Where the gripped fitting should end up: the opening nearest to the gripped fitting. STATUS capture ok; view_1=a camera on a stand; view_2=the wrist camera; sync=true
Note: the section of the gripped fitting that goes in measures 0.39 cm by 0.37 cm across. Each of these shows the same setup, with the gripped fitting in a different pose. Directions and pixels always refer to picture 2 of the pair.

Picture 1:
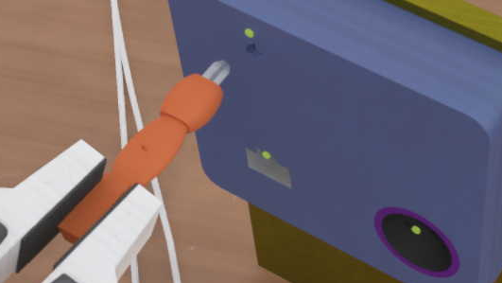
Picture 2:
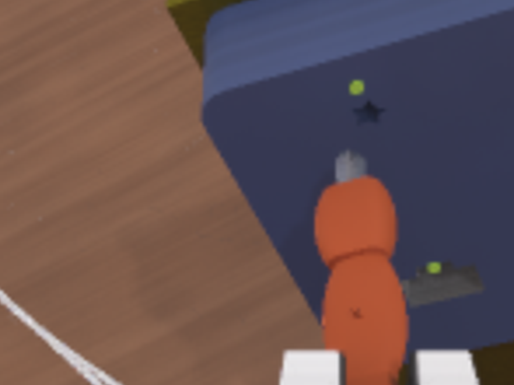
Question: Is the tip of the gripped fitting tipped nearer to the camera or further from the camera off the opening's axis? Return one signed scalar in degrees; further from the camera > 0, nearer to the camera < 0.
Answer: -3.0
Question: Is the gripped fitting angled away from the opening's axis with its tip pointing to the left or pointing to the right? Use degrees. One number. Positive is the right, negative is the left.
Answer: -0.9

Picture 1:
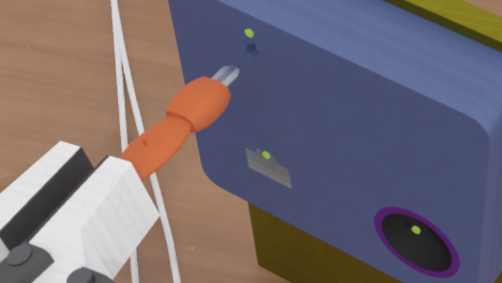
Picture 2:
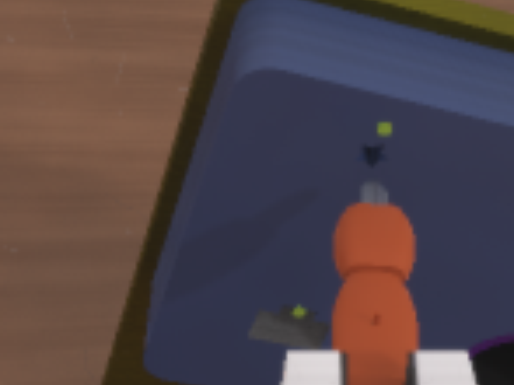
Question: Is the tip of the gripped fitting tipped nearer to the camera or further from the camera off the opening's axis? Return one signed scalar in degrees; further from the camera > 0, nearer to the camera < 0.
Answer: 1.9
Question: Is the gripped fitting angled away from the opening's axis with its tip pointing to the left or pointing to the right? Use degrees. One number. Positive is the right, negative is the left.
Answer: 2.0

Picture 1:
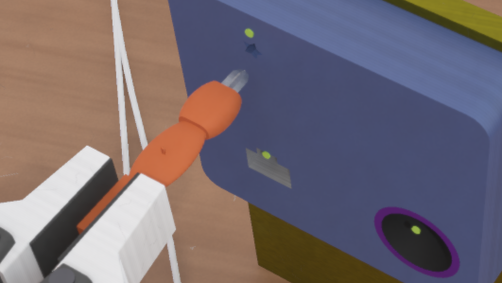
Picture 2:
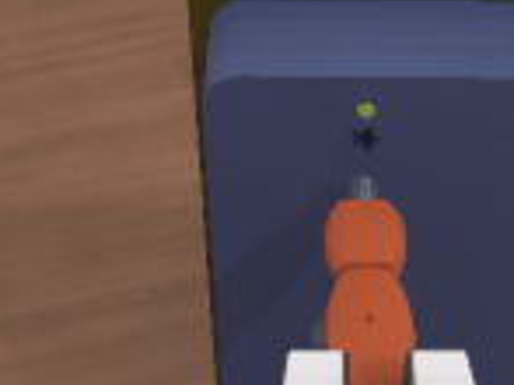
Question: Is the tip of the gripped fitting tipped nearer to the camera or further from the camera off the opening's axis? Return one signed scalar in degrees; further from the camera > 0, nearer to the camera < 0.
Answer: 0.0
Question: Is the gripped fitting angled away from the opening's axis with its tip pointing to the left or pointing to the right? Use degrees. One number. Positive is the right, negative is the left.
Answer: 0.0
